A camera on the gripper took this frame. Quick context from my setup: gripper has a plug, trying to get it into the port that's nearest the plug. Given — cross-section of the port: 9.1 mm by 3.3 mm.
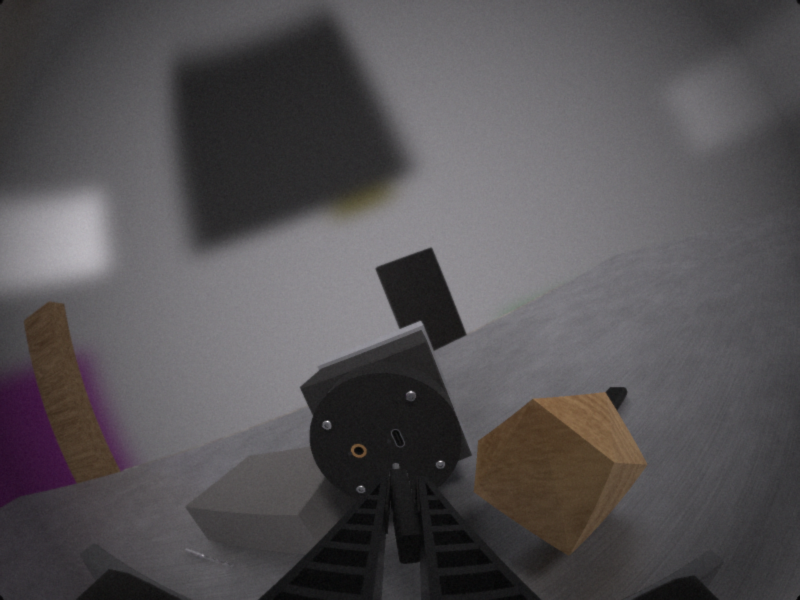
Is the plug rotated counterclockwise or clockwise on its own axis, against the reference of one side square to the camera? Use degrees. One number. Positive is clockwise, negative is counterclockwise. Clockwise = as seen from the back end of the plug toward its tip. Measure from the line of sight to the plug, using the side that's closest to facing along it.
8
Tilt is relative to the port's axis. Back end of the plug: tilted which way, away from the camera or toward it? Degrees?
Away from the camera, 2°
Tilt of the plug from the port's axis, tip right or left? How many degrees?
left, 7 degrees
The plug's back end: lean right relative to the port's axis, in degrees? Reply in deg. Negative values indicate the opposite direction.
7
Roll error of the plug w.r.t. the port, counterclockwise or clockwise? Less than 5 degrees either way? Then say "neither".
clockwise
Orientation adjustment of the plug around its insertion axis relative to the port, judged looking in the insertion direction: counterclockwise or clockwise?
counterclockwise
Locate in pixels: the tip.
(395, 471)
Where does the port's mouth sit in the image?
(398, 438)
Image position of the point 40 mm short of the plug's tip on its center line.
(411, 549)
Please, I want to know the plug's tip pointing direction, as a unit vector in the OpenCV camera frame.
[-0.11, -0.05, 0.99]
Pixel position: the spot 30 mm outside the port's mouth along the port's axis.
(396, 472)
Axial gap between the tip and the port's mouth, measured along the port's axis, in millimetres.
29.0 mm
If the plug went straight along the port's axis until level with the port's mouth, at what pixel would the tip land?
(397, 438)
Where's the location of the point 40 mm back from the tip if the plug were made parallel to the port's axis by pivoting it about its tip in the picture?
(391, 546)
